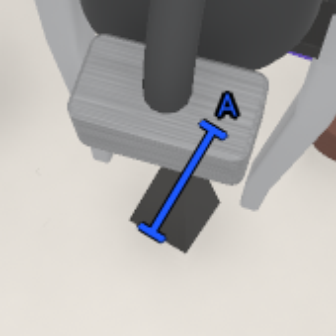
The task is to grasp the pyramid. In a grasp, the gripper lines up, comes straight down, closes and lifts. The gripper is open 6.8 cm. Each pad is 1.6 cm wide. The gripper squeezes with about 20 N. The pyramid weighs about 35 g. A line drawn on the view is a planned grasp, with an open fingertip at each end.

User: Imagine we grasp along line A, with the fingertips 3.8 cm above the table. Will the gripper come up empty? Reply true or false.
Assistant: false
